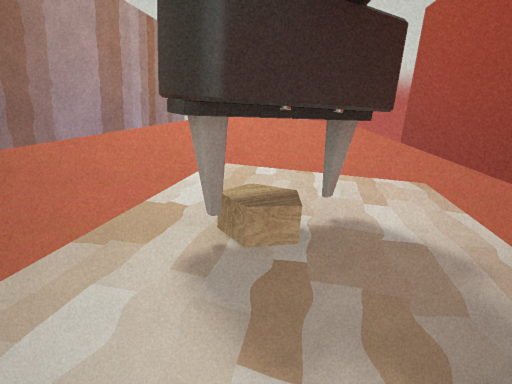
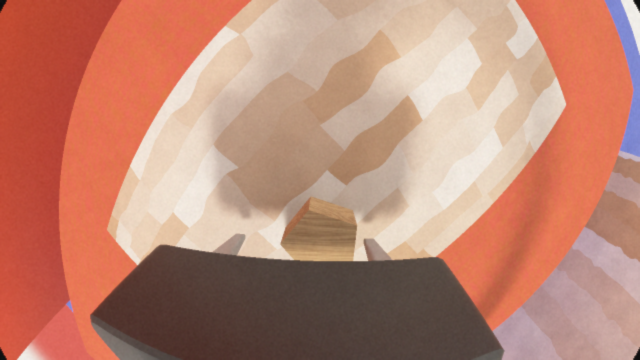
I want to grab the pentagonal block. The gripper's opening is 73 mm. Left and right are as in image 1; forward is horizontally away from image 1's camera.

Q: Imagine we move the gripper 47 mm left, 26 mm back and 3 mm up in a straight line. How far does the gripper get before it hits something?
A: About 25 mm
